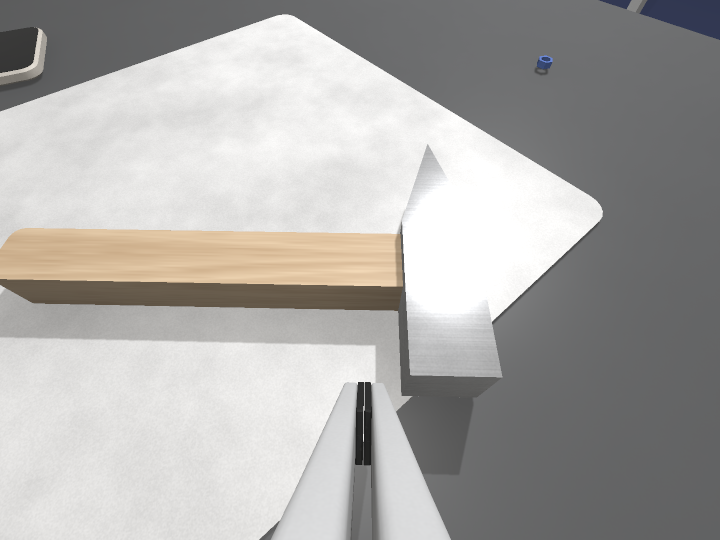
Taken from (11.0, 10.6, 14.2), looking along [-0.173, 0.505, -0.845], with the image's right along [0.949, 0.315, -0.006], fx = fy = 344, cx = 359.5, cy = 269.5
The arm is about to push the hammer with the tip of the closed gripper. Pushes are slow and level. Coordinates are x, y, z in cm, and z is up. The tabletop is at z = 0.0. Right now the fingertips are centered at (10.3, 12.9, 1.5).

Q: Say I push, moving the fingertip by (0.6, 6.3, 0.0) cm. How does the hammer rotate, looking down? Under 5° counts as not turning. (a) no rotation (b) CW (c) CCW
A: a

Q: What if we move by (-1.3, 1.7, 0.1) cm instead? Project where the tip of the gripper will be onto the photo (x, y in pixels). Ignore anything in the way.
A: (344, 347)

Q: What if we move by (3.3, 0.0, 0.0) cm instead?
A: (457, 437)
